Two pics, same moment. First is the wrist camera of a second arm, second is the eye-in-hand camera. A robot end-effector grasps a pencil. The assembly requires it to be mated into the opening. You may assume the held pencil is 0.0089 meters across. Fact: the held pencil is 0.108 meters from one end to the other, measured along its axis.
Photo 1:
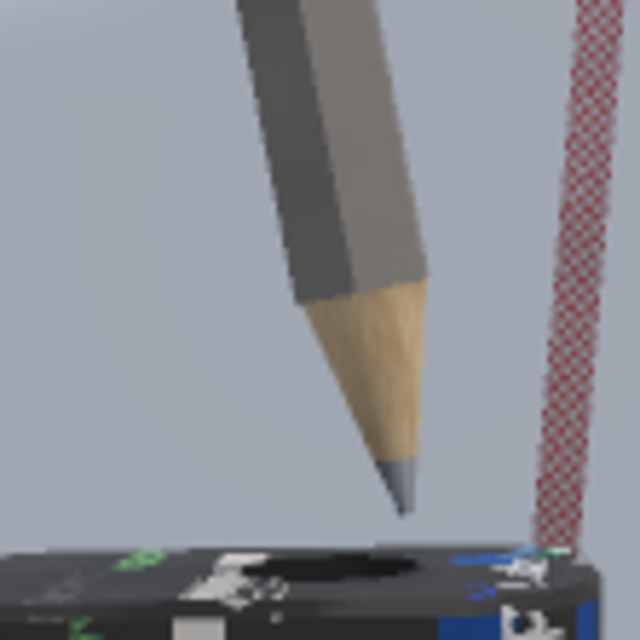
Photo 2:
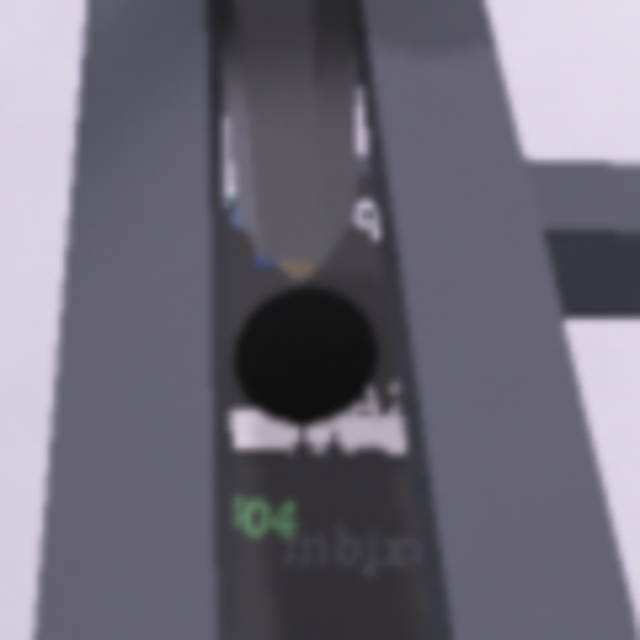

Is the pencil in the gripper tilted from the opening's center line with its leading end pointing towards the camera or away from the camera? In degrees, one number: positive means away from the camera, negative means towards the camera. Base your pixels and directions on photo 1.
1
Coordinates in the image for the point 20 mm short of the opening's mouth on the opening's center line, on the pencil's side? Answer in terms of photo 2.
x=293, y=211
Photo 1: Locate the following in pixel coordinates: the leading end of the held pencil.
x=406, y=513
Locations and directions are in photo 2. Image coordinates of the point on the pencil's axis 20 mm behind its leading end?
x=294, y=171
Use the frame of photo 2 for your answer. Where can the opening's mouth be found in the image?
x=305, y=354
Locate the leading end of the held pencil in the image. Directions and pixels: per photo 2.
x=301, y=276
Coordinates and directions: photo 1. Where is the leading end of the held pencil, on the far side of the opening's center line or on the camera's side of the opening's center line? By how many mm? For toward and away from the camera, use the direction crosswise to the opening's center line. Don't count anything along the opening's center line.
0.2 mm to the far side
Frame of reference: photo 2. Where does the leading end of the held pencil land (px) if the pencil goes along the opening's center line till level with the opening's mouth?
x=303, y=297
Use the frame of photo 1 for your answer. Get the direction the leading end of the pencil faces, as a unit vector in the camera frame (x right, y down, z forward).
[0.19, 0.98, 0.02]
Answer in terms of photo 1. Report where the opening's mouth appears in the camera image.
x=329, y=567
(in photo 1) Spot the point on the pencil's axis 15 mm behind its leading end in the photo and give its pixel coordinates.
x=358, y=265
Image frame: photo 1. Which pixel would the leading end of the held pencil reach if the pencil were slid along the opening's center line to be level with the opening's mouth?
x=408, y=565
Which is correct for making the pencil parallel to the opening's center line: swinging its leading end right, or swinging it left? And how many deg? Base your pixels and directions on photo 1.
9 degrees left
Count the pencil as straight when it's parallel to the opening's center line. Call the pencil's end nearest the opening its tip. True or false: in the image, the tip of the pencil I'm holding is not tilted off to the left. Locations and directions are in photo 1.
True
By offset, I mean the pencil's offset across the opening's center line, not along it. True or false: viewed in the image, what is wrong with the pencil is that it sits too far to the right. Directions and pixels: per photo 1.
True
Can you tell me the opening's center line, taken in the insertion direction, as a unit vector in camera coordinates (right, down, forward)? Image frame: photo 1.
[0.03, 1.00, 0.00]
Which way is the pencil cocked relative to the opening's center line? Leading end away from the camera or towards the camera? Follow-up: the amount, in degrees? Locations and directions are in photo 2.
10 degrees away
